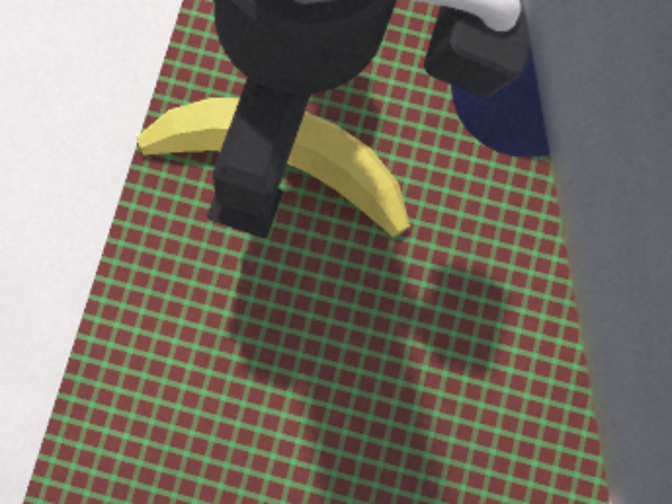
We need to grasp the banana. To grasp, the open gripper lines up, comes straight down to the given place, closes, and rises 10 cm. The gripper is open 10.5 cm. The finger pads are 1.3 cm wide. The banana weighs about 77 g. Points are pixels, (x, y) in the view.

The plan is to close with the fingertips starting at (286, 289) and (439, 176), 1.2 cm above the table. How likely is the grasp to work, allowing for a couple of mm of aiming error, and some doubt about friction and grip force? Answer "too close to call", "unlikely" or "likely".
too close to call
